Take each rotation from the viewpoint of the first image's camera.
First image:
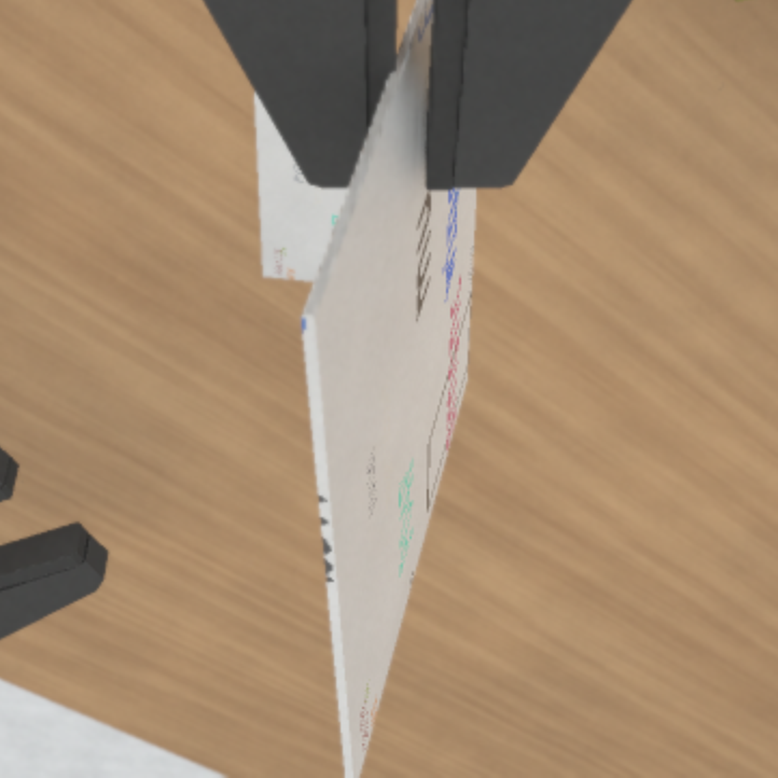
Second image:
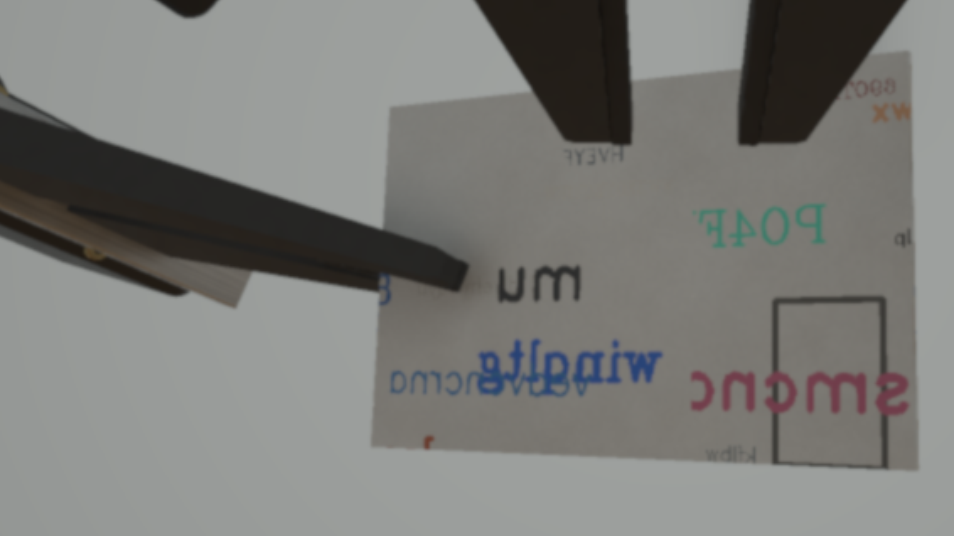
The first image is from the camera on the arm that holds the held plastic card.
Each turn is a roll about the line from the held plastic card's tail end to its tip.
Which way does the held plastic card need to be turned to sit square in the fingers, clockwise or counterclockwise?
counterclockwise
